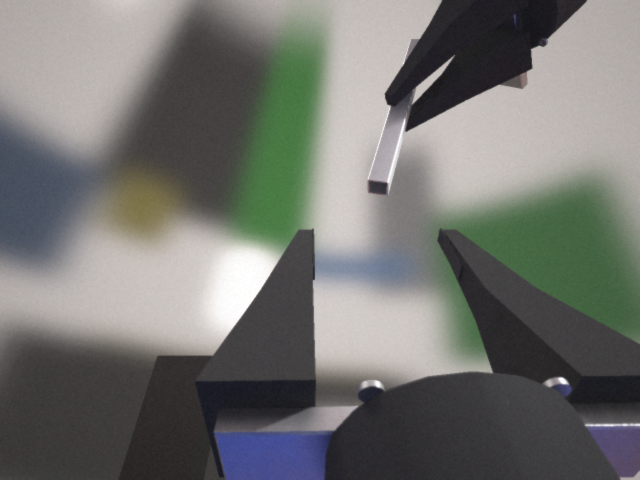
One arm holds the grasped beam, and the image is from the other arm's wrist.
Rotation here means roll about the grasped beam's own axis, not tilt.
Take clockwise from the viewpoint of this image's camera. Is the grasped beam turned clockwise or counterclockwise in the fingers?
Clockwise
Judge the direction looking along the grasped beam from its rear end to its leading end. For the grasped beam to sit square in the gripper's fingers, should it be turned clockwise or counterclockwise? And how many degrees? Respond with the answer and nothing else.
Clockwise, 21 degrees
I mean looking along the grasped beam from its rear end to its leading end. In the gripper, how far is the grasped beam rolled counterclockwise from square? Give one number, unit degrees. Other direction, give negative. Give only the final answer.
+21
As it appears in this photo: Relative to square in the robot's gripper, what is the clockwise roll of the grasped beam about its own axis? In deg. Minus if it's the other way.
+21
